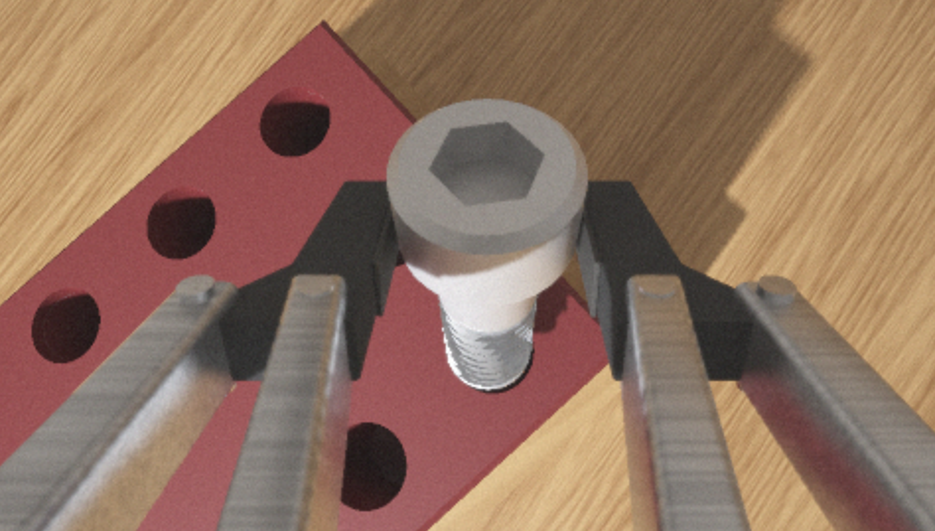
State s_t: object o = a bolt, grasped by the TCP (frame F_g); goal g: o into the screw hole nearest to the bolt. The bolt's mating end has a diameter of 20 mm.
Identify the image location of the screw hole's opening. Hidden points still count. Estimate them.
(492, 350)

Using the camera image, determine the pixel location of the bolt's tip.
(488, 350)

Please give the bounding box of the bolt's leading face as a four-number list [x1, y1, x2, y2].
[449, 316, 527, 388]

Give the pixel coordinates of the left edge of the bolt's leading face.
(449, 348)

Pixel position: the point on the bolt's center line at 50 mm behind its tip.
(487, 228)

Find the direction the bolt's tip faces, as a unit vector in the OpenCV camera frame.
[0.00, 0.58, 0.81]

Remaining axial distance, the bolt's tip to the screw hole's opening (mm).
Can't tell exactly from nearly end-on: about 0 to 13 mm. A look from the side would settle it.

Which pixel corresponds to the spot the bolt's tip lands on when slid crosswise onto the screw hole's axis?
(488, 350)

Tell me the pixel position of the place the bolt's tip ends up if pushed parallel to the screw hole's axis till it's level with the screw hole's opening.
(492, 351)

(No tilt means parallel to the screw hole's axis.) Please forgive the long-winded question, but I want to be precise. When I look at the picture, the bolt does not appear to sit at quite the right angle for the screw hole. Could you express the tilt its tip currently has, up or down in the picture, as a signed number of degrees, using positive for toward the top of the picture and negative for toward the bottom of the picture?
-24°

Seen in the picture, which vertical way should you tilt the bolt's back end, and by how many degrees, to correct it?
Down, 24°

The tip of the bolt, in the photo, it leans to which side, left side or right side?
left

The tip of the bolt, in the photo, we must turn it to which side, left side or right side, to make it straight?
right
